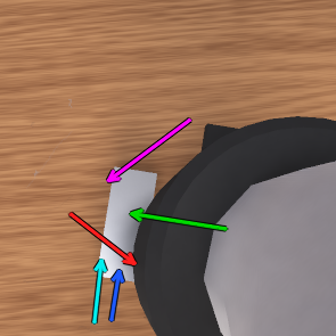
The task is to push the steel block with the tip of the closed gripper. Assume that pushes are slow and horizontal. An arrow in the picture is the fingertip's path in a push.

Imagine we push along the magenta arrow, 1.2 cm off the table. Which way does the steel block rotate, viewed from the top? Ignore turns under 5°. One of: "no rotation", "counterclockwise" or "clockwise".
counterclockwise
